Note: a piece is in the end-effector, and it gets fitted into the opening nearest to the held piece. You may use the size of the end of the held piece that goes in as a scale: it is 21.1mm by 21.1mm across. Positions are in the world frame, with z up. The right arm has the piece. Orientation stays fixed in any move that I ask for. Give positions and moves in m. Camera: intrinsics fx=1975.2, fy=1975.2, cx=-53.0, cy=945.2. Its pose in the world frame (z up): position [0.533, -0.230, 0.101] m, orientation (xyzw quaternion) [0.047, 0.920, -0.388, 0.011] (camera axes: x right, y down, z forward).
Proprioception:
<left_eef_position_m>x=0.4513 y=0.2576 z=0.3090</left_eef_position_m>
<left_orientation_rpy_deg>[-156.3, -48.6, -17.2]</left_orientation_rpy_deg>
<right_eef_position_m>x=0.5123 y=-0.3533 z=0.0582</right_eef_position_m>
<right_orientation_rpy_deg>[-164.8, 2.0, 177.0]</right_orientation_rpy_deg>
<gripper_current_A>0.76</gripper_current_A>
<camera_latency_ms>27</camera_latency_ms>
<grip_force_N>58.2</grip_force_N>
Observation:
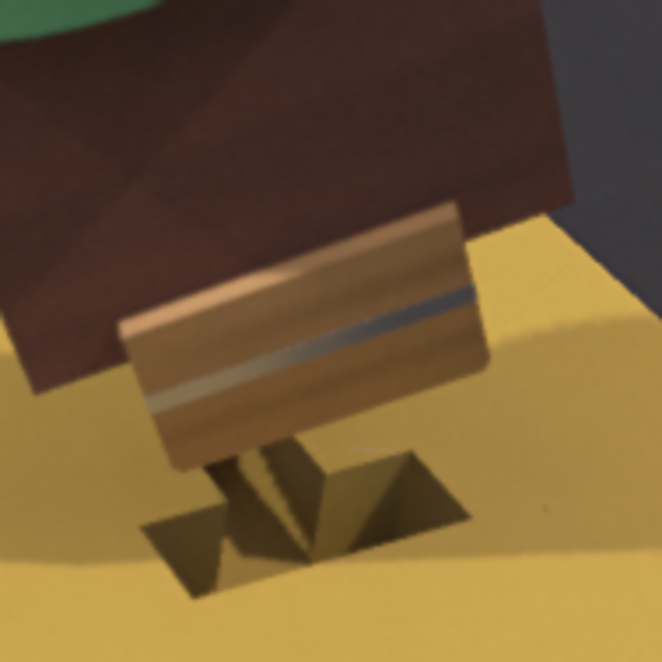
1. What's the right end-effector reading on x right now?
0.5123

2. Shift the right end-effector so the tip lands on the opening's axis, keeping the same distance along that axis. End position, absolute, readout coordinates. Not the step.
x=0.5140 y=-0.3547 z=0.0584

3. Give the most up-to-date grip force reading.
58.2 N
